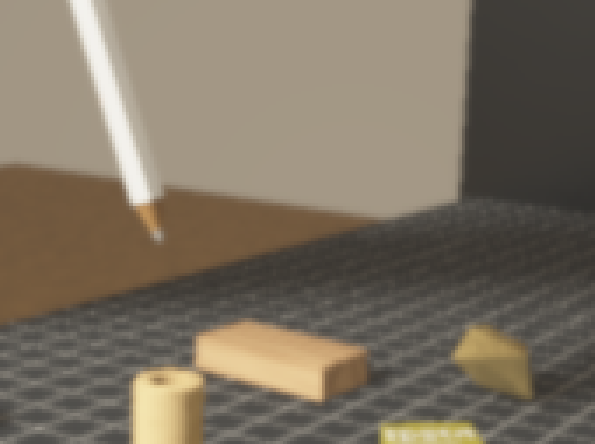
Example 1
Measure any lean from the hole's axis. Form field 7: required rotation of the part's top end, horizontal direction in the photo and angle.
Right, 17°
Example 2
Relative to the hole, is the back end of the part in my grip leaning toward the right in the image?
No
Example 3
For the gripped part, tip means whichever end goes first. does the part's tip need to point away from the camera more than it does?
yes
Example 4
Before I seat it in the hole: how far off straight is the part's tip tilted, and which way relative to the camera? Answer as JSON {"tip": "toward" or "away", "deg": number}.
{"tip": "toward", "deg": 7}
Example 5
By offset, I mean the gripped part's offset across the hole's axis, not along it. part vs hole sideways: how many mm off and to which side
2.7 mm, left
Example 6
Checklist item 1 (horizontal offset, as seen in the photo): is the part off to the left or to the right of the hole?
Left
